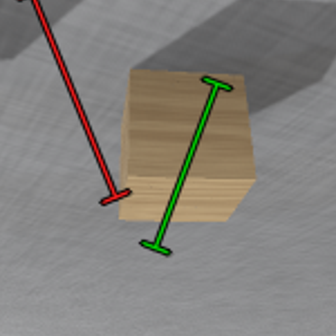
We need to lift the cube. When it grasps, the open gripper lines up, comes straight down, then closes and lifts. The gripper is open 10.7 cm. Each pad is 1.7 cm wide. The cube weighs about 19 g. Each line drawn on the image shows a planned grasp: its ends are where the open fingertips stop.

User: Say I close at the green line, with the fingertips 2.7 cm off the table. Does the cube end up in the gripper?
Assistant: Yes.
